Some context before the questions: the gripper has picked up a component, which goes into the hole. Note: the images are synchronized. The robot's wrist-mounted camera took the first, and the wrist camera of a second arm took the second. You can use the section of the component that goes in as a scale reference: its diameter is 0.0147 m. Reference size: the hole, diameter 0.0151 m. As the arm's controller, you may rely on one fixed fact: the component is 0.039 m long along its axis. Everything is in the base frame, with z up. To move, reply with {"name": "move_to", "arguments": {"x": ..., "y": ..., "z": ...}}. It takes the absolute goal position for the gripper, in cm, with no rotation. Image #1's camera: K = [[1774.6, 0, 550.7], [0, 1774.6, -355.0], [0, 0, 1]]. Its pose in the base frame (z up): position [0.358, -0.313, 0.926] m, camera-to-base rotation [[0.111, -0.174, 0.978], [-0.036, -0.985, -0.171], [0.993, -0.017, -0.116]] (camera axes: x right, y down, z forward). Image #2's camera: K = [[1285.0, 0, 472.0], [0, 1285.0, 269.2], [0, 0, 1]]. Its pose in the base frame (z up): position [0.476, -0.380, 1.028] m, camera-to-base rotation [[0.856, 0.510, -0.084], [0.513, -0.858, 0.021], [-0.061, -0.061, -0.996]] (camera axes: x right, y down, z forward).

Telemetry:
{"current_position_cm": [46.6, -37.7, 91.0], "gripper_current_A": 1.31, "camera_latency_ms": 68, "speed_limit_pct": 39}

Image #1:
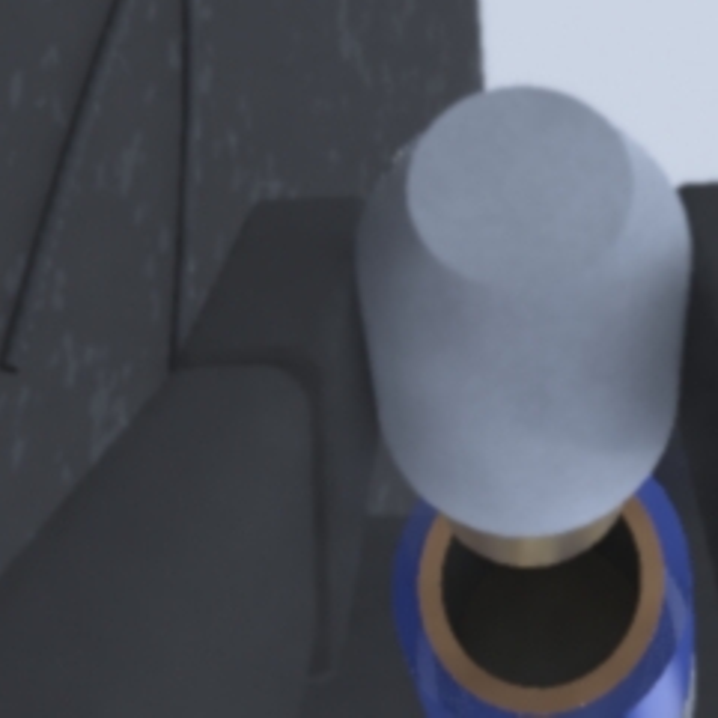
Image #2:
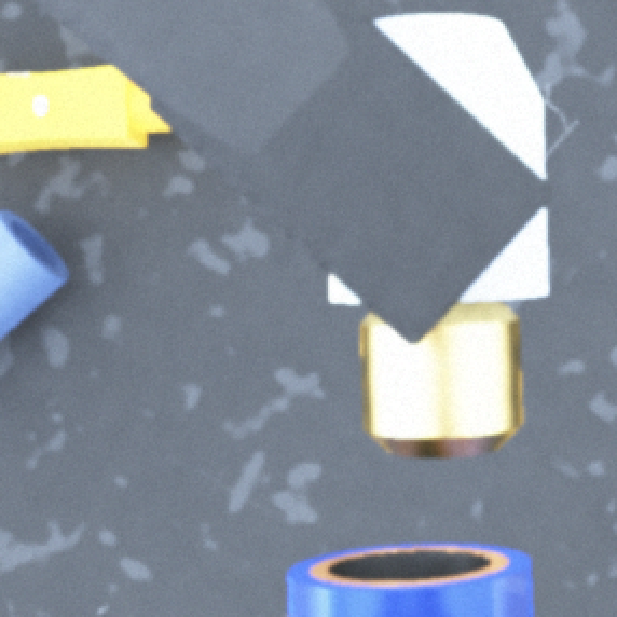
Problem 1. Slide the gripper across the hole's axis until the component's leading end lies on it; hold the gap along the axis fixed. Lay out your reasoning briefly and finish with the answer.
Now at [46.6, -37.7, 91.0]
Move by [-0.3, -0.2, 0.0]
x: 46.6 - 0.3 = 46.3
y: -37.7 - 0.2 = -37.9
z: 91.0 + 0.0 = 91.0
Answer: {"name": "move_to", "arguments": {"x": 46.3, "y": -37.9, "z": 91.0}}
